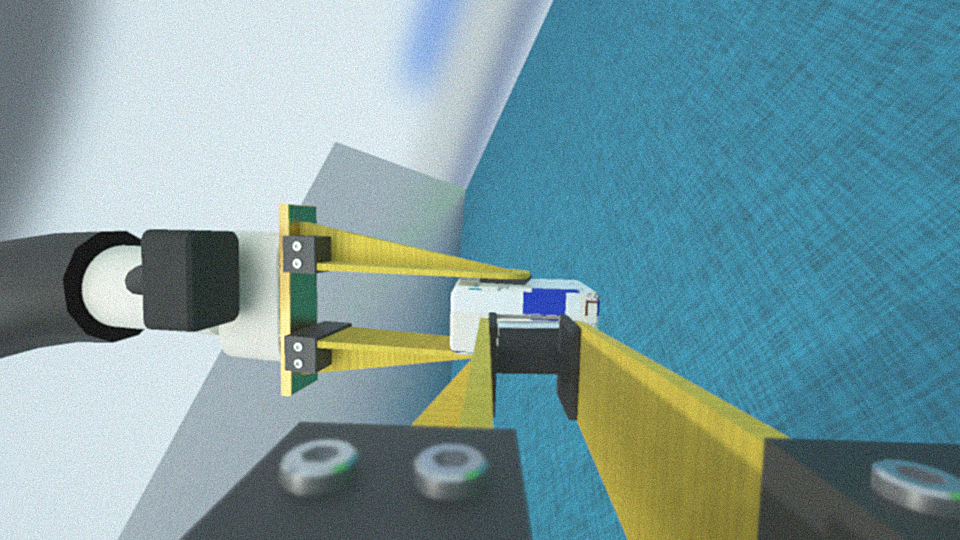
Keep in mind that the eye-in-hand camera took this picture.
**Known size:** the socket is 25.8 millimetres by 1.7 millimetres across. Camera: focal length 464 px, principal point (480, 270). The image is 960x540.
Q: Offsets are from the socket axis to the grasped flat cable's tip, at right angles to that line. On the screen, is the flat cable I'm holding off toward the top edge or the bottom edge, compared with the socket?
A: top
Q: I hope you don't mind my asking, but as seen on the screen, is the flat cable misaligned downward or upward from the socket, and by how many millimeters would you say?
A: Upward, 2 mm
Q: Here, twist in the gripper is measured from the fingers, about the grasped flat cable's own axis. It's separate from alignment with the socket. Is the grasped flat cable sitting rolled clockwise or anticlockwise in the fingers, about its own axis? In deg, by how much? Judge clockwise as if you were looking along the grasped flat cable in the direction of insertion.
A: 2 degrees anticlockwise
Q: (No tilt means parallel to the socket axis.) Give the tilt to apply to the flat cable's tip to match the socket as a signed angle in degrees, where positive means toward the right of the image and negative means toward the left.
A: -2°
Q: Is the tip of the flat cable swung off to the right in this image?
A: Yes.
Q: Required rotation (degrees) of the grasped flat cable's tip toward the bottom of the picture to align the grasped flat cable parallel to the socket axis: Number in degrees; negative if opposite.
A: 0
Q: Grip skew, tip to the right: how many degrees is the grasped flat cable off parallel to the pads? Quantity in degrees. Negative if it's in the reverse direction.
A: 2
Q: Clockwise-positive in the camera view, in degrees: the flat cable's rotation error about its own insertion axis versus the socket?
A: -2°
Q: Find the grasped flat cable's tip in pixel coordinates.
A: (533, 322)
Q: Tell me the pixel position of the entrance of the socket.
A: (527, 317)
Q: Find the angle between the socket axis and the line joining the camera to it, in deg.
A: 13
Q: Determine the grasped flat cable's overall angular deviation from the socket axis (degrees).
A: 2
